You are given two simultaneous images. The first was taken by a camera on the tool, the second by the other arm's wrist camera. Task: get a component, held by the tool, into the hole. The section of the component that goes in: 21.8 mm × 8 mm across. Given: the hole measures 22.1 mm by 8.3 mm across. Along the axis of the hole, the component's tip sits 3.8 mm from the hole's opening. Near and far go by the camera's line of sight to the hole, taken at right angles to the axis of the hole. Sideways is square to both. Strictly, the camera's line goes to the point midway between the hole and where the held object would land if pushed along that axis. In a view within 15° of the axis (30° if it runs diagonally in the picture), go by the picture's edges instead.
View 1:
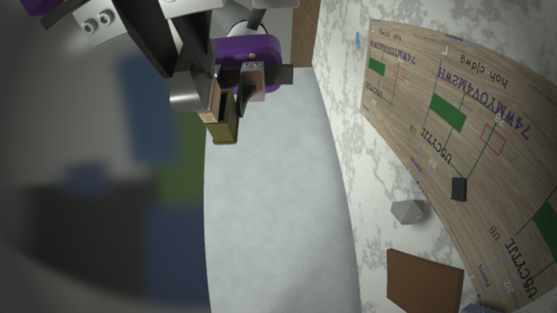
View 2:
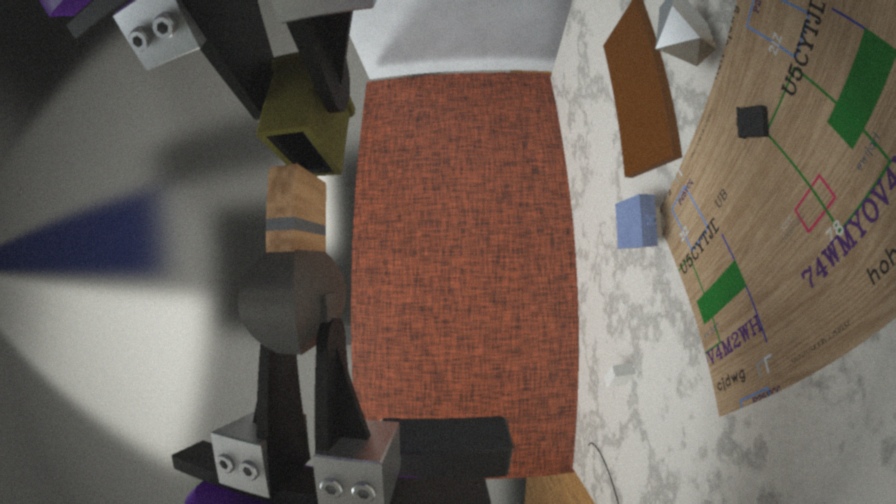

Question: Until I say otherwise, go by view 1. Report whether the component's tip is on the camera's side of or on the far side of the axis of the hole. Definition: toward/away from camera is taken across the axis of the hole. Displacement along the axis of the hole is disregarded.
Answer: camera's side

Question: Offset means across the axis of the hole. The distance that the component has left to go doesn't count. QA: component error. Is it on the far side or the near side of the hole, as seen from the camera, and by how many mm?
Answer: Near side, 2.9 mm

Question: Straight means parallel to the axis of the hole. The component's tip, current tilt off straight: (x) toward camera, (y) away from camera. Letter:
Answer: y

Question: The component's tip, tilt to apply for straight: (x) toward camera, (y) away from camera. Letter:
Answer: x

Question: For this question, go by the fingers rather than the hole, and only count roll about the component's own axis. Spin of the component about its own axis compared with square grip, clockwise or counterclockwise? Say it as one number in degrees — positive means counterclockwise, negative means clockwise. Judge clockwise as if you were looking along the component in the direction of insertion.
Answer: 0
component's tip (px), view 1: [213, 107]
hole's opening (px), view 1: [218, 105]
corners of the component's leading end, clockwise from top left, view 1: [209, 93], [220, 92], [217, 122], [205, 122]
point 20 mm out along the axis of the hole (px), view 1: [210, 83]
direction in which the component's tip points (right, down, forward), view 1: [-0.01, 0.25, 0.97]
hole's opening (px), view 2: [302, 155]
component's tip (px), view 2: [300, 175]
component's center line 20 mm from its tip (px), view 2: [298, 248]
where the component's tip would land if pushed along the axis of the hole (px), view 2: [302, 162]
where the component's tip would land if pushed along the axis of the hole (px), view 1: [214, 110]
